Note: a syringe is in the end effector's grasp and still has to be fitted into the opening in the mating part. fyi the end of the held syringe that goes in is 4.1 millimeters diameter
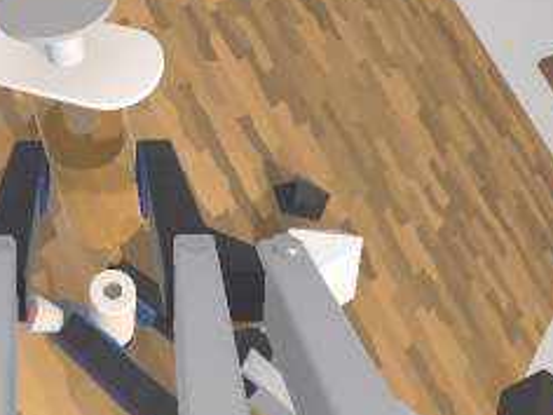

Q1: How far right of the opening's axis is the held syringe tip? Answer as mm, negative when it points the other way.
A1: 1
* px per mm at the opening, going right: 3.6
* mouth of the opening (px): (112, 290)
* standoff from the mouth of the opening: 10 mm
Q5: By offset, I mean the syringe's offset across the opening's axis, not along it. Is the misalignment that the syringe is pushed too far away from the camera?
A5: Yes
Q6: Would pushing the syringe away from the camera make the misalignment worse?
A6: Yes
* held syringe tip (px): (115, 259)
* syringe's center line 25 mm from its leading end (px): (102, 205)
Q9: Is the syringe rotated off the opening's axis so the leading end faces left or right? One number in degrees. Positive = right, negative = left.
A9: 7.6
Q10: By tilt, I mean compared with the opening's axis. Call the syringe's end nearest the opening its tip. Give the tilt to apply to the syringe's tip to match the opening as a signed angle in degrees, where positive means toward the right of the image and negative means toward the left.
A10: -7.6°
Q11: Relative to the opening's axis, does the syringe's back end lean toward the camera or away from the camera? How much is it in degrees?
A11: 1.1 deg toward
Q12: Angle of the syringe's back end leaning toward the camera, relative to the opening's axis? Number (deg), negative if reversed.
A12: 1.1
